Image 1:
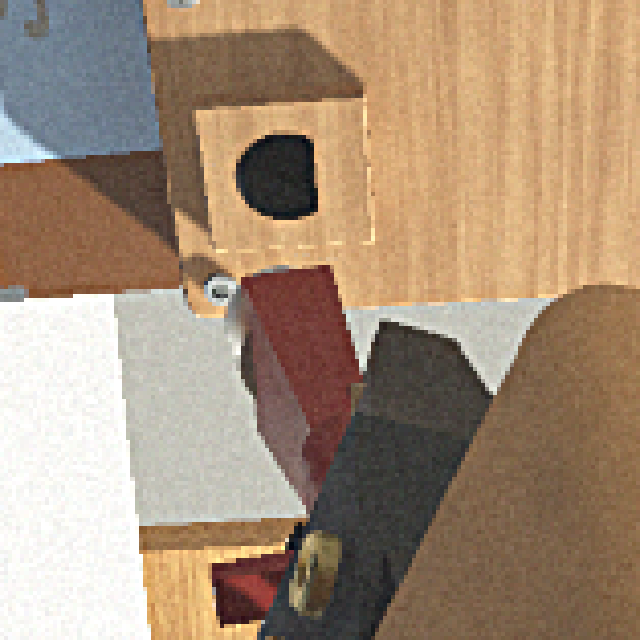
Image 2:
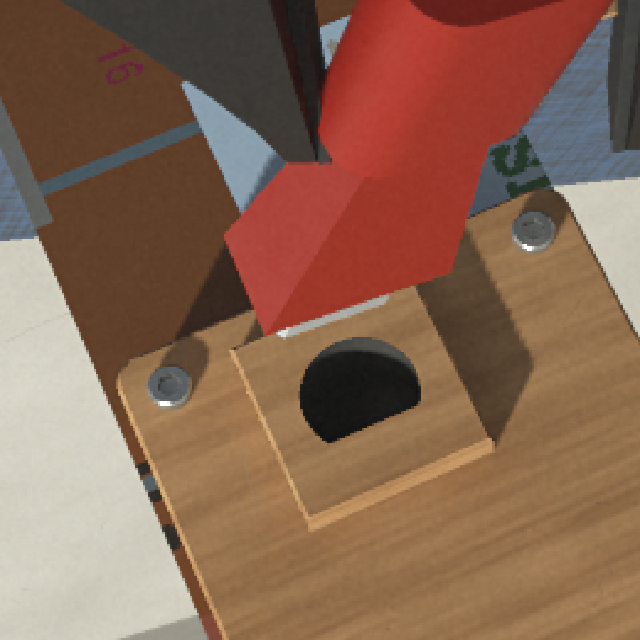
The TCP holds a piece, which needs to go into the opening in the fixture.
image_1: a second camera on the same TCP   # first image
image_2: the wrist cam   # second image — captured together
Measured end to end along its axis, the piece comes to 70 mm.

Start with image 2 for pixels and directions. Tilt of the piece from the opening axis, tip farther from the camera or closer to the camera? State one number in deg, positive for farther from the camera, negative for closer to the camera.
9
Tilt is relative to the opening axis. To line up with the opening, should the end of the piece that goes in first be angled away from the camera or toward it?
toward
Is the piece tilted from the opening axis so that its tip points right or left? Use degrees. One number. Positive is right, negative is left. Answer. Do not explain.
-14
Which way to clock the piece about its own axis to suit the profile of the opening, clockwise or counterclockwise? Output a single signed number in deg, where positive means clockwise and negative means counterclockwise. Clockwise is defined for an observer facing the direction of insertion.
-1
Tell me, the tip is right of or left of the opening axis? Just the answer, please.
left
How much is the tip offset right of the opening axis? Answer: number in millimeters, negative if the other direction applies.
-1.7
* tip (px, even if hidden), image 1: [279, 316]
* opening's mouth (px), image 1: [285, 176]
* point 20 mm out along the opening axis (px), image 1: [282, 256]
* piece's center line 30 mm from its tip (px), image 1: [326, 427]
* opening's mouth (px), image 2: [360, 393]
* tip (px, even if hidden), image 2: [319, 288]
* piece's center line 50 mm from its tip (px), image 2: [442, 73]
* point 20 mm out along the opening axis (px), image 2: [345, 324]
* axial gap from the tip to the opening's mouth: 30.3 mm
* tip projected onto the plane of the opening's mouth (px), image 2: [345, 397]
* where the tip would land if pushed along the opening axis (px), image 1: [285, 188]
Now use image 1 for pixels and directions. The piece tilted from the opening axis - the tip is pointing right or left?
left
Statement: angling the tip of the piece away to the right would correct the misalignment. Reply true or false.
true
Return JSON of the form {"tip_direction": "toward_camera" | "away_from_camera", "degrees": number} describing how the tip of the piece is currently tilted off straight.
{"tip_direction": "away_from_camera", "degrees": 13}
